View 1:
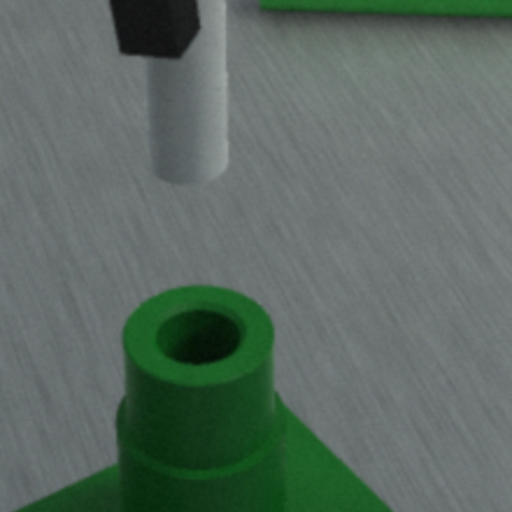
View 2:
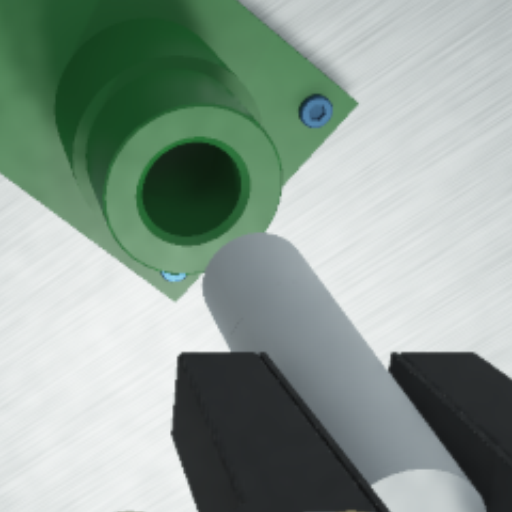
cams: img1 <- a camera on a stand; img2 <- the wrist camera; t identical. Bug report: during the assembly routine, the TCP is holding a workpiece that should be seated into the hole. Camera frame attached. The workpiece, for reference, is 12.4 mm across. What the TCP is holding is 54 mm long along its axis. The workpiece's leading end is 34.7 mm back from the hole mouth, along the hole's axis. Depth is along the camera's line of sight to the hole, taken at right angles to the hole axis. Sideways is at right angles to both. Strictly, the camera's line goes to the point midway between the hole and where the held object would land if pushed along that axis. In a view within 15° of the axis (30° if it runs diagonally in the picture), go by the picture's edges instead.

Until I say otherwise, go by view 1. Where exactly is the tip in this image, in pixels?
(188, 161)

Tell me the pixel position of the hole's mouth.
(198, 332)

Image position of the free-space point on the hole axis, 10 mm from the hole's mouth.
(196, 286)

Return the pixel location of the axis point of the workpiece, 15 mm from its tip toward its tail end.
(185, 81)

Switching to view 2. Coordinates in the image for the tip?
(254, 281)

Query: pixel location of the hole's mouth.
(193, 192)

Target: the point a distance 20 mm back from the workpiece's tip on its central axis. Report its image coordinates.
(300, 355)

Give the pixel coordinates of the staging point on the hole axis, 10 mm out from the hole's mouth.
(207, 216)

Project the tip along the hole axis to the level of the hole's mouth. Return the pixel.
(195, 186)

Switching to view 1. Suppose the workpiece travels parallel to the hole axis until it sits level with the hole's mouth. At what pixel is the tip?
(193, 330)

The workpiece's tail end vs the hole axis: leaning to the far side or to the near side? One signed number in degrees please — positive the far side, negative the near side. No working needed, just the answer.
0
